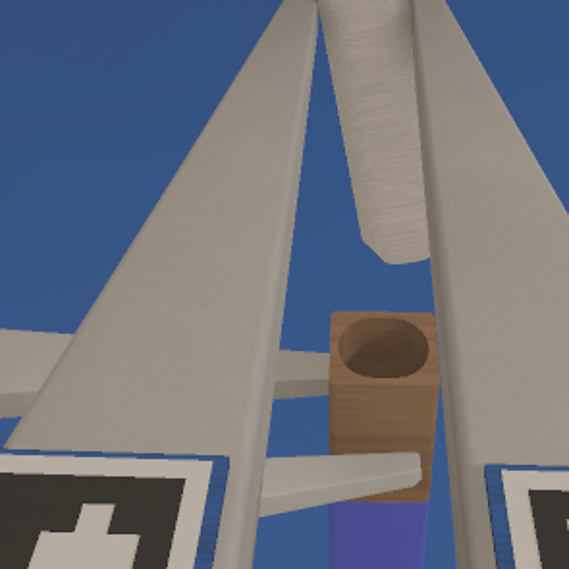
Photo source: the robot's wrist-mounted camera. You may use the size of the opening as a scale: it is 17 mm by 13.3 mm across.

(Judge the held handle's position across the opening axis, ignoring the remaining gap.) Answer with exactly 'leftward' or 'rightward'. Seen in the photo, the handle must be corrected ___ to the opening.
leftward

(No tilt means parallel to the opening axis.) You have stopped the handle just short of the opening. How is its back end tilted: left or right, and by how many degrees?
Left, 13°

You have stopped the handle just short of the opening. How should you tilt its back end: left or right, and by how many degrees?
Right, 13°

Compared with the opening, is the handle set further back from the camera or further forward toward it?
Further forward

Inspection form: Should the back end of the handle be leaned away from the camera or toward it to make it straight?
The back end should be leaned 24° toward the camera.
